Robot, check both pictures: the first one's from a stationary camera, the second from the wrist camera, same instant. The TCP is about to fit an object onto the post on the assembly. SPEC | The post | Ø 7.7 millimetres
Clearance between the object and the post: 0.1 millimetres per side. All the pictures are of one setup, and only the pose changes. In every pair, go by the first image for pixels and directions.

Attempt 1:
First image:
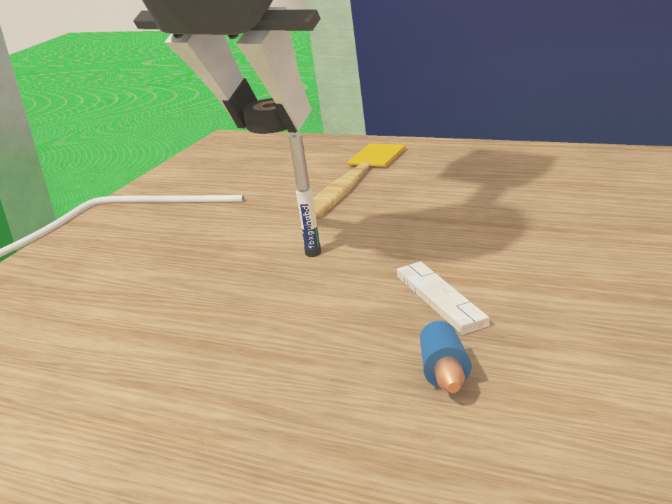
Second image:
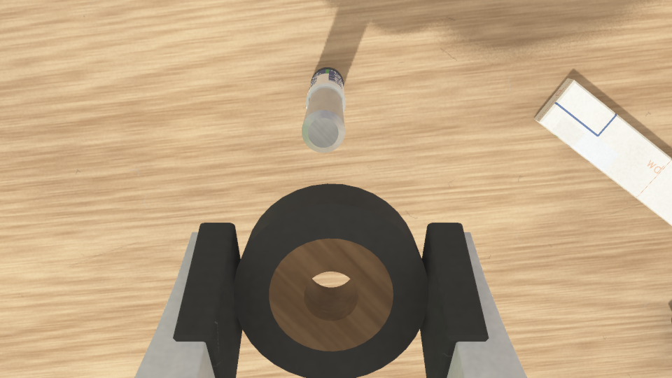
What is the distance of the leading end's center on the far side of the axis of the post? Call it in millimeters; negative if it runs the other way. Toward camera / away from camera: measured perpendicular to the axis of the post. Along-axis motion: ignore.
-16.5

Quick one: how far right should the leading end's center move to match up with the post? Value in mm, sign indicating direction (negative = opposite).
11.1

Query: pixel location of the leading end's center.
[272, 125]

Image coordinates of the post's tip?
[294, 133]

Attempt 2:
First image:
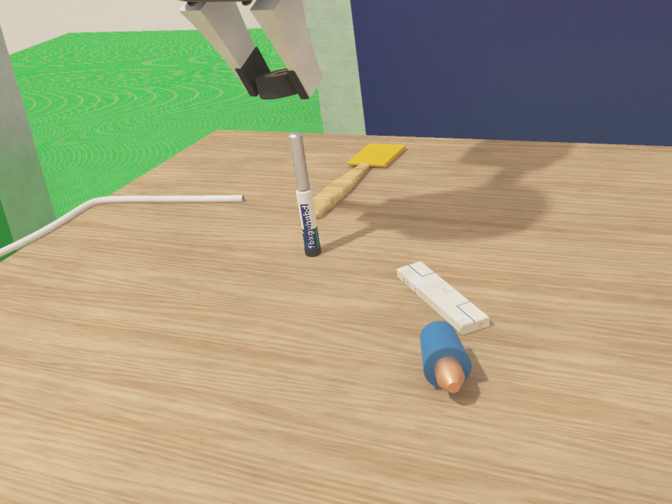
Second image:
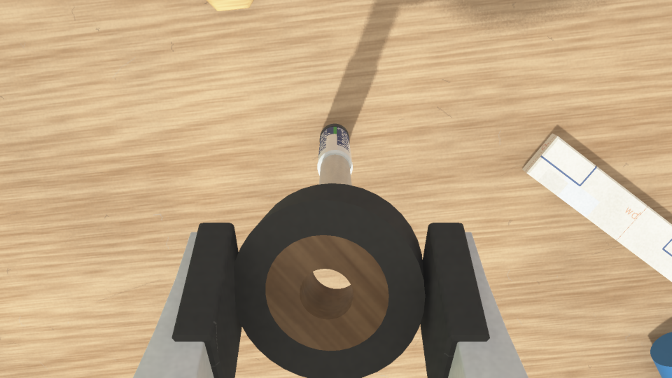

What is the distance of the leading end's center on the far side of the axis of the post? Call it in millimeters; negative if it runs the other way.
-1.8

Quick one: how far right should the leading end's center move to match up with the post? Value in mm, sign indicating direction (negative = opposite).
1.6

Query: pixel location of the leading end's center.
[285, 93]

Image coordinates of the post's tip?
[294, 133]

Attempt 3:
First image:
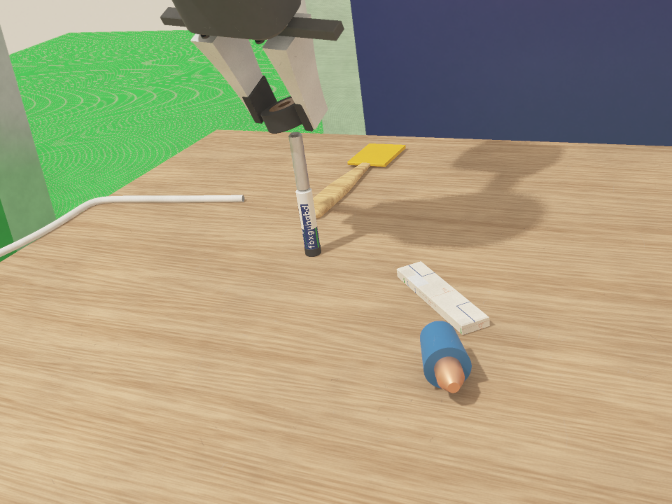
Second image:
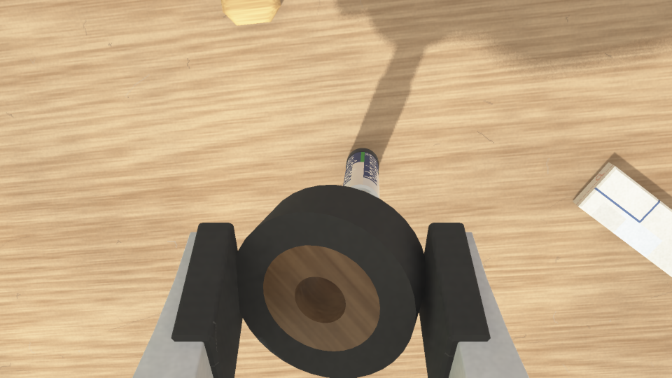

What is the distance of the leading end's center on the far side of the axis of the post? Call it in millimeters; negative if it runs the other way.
3.2

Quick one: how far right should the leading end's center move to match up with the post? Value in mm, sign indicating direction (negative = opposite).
0.4

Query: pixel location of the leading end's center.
[292, 122]

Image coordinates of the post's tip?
[294, 133]

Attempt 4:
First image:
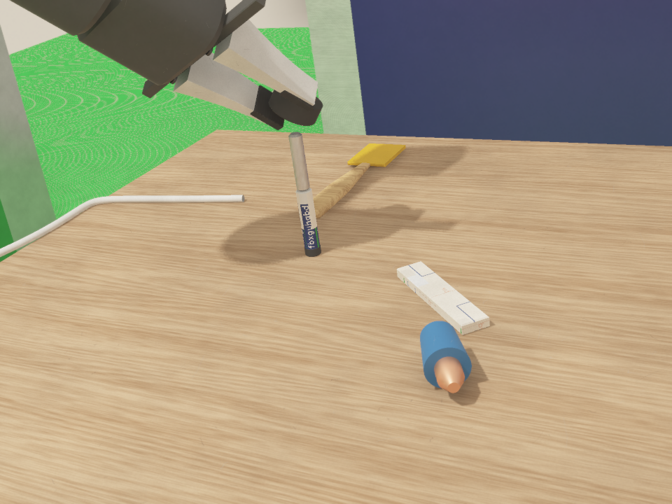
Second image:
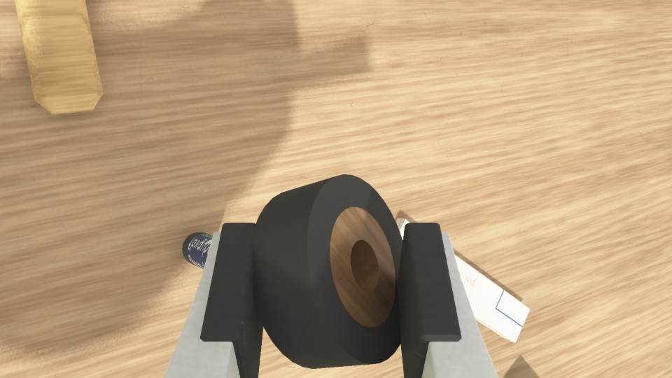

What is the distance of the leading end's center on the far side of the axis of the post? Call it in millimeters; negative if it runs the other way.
7.6

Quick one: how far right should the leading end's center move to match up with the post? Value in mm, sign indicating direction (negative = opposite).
0.0

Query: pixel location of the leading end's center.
[291, 113]

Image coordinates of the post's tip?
[294, 133]

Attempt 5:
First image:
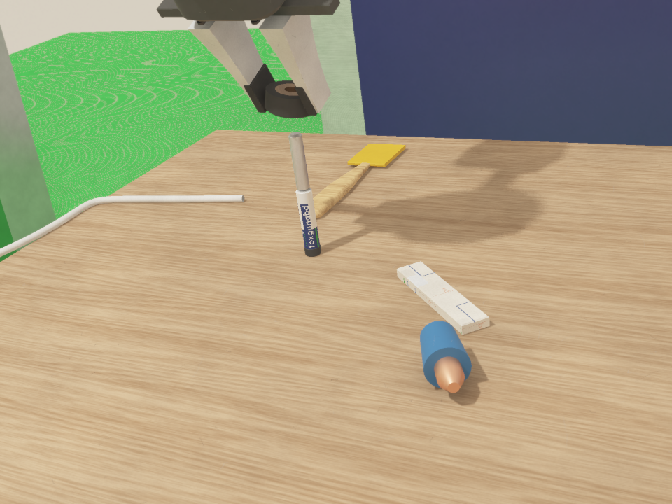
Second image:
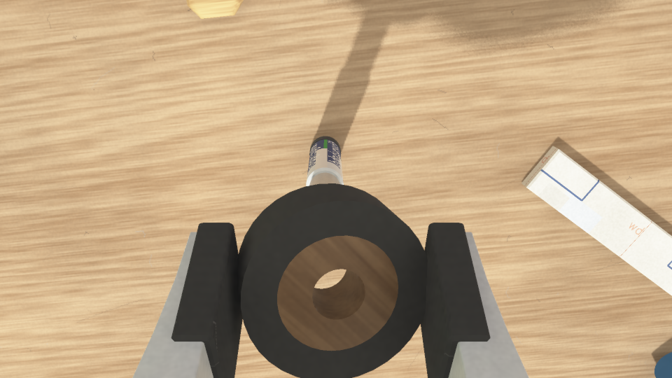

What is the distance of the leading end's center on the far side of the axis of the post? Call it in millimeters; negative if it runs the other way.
0.0

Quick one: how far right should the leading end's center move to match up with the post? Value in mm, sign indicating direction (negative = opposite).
0.0

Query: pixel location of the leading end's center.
[291, 108]

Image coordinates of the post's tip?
[294, 133]
